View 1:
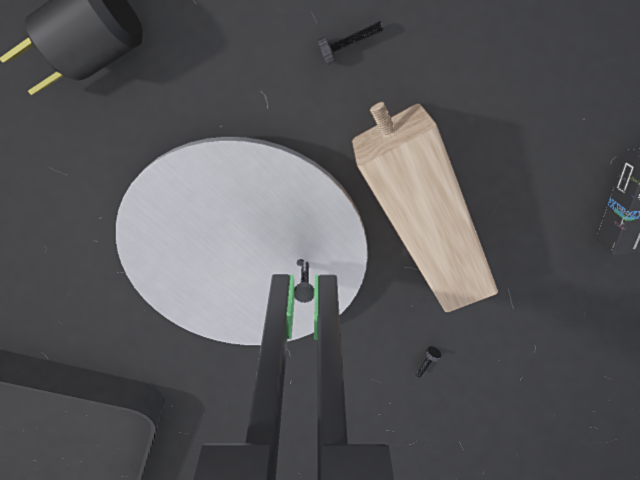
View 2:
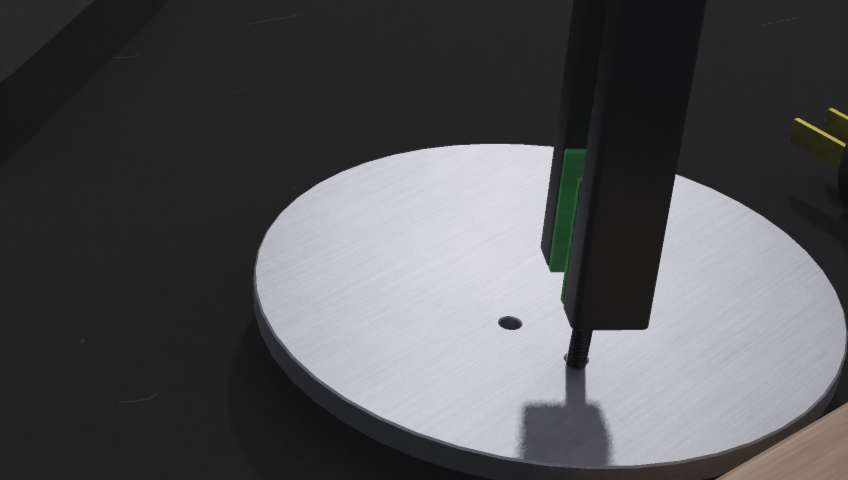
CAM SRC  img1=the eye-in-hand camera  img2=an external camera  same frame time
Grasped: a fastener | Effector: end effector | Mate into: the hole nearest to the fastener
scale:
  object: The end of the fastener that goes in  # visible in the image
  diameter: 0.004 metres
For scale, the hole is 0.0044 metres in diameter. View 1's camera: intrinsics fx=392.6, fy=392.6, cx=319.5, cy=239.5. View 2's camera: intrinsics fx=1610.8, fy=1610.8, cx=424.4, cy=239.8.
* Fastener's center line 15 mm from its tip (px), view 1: (304, 282)
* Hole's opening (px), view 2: (576, 359)
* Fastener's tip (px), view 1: (305, 264)

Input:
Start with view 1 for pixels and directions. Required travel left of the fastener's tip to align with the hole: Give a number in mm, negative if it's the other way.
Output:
+2.2
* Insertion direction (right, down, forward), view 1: [0.00, -0.55, 0.83]

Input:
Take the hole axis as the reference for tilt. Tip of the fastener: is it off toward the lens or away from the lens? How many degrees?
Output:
Away from the lens, 2.4°

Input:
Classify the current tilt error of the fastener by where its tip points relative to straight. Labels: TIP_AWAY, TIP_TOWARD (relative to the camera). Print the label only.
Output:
TIP_AWAY
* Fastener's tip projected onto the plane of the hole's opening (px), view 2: (575, 365)
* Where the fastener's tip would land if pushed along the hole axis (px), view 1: (305, 264)
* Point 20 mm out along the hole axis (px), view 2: (589, 271)
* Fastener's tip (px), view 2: (575, 364)

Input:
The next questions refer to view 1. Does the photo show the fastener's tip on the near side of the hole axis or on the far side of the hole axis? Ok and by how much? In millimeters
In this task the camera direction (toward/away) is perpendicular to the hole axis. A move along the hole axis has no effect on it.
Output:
0.6 mm to the far side
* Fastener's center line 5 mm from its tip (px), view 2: (579, 343)
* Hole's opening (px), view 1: (301, 262)
